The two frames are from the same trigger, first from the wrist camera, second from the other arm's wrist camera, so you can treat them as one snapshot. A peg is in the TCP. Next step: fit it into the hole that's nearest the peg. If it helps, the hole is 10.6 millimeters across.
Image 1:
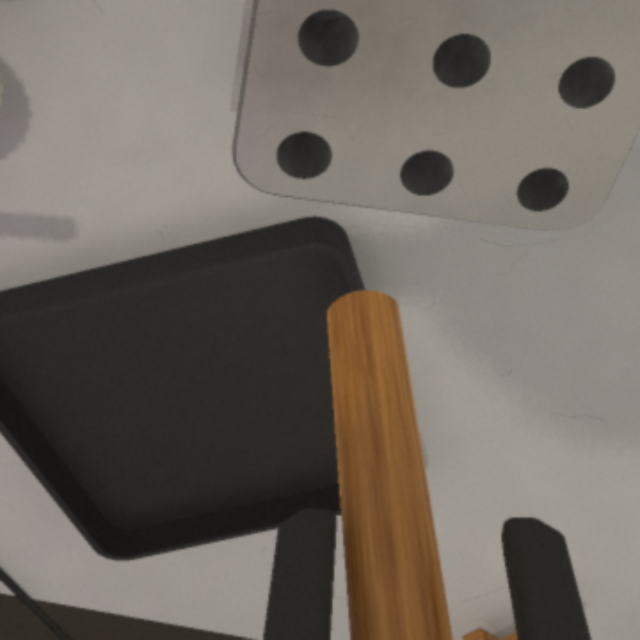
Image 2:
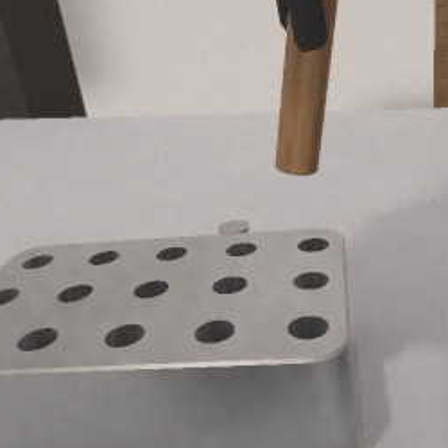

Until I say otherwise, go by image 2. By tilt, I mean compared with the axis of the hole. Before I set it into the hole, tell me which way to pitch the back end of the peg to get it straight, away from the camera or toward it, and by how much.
Toward the camera by 3°

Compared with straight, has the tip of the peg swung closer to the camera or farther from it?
closer

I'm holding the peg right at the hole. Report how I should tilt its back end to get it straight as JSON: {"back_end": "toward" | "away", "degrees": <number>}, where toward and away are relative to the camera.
{"back_end": "toward", "degrees": 3}

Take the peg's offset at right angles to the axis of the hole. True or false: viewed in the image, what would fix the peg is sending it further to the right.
False

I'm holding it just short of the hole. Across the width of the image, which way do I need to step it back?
To the left.

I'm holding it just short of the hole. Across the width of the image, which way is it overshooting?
To the right.

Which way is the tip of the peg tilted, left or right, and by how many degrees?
Left, 11 degrees

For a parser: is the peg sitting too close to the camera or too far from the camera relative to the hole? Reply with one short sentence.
It is too far from the camera.

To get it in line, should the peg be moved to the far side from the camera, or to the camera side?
To the camera side, 8.3 mm.

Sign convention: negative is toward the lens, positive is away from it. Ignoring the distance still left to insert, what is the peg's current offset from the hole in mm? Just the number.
8.3
